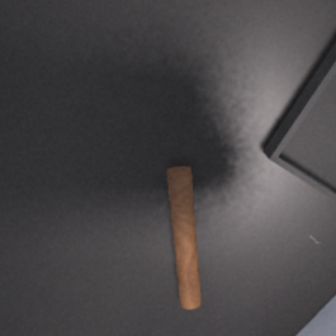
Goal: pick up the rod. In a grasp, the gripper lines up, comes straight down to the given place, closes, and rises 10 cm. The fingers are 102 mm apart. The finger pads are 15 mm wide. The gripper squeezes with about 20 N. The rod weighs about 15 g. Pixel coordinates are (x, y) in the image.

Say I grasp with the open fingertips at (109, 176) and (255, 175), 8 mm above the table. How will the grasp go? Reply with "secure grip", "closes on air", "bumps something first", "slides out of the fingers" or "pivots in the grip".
secure grip
